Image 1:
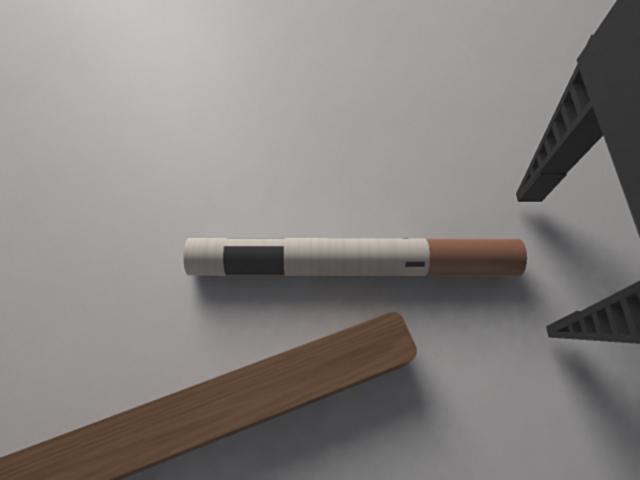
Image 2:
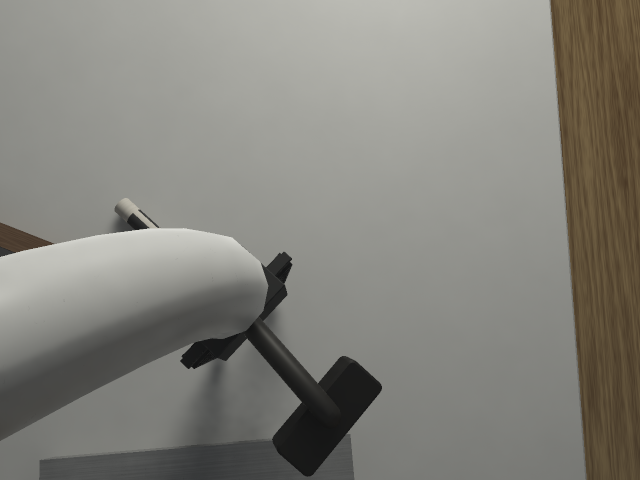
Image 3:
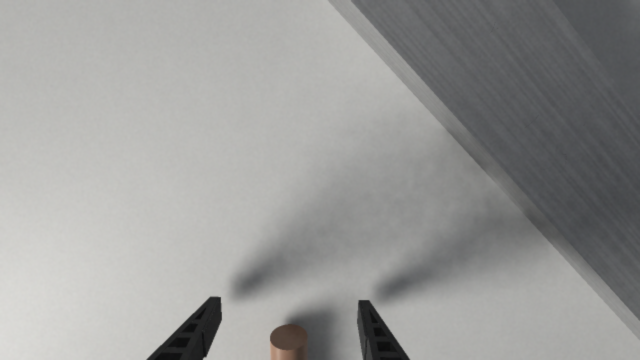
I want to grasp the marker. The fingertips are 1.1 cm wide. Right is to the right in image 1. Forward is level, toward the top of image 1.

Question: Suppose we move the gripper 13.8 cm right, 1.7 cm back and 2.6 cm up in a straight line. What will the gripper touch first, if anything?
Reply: The solid steel bar
